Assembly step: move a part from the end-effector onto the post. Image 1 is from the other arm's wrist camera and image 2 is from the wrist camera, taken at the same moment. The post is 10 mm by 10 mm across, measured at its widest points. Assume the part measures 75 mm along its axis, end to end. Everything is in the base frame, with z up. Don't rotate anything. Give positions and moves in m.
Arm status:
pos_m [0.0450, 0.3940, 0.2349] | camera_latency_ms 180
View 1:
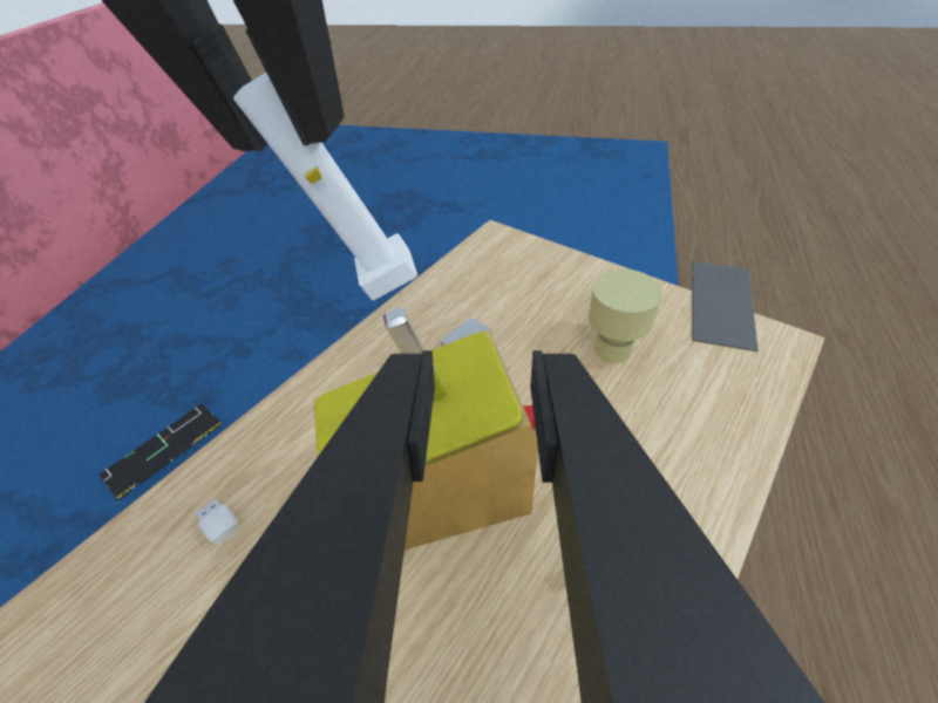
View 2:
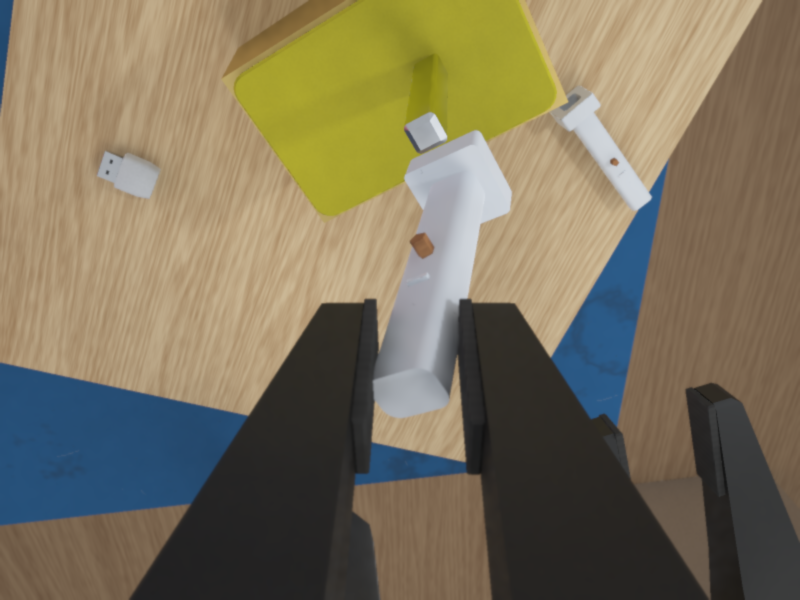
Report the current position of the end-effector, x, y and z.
[0.0450, 0.3940, 0.2349]
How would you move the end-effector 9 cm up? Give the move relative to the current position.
[0.0000, 0.0000, 0.0900]
